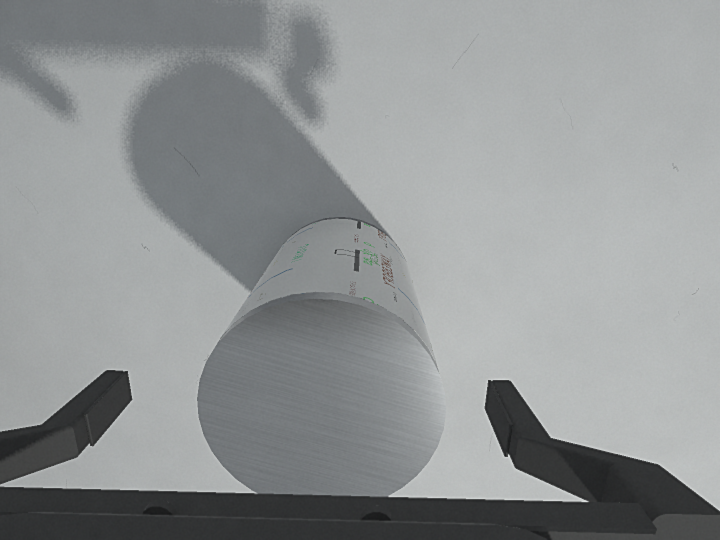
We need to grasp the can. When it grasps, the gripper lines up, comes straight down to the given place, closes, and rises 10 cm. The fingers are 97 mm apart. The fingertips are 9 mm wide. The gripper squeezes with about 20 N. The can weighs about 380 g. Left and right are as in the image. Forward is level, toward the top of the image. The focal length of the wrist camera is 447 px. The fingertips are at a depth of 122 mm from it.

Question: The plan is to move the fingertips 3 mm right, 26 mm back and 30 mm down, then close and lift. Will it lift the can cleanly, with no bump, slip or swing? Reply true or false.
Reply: true

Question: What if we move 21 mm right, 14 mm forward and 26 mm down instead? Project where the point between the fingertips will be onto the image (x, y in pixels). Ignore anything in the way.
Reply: (381, 304)

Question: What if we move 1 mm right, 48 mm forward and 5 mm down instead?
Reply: (309, 210)

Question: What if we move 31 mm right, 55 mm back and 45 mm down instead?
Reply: (402, 443)

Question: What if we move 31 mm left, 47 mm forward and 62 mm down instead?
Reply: (239, 184)

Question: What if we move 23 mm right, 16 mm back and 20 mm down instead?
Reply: (387, 397)

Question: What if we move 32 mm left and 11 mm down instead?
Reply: (205, 367)

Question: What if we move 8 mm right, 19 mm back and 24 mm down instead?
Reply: (343, 398)

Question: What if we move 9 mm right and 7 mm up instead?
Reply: (340, 405)
